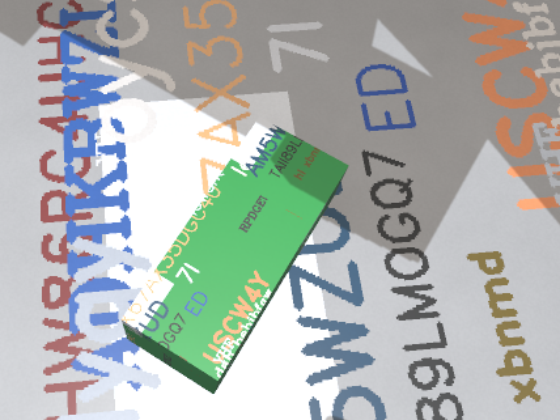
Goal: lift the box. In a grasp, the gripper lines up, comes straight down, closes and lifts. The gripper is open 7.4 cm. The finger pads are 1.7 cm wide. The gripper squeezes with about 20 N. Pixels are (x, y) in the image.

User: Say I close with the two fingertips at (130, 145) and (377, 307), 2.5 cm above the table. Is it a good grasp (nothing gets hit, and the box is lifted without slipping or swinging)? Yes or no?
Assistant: No
